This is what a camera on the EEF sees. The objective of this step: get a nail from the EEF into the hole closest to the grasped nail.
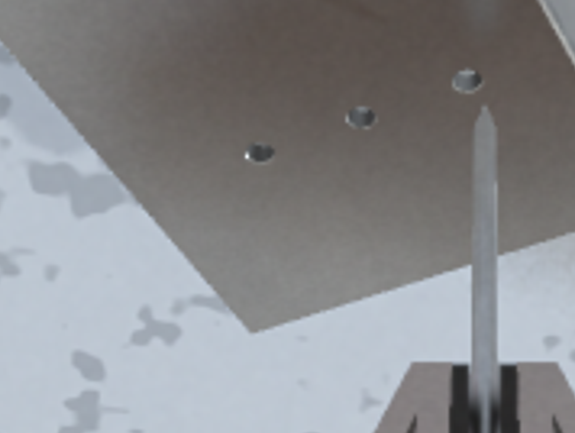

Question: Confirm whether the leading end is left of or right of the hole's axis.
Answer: right

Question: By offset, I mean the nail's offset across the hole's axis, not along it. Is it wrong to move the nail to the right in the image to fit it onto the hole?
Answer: Yes

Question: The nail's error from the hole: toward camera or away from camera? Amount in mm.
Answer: Toward camera, 1.8 mm.
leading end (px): (484, 106)
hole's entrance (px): (467, 81)
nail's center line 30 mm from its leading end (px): (484, 336)
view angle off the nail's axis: 42.4°
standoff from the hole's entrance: 5.8 mm
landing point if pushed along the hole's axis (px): (484, 69)
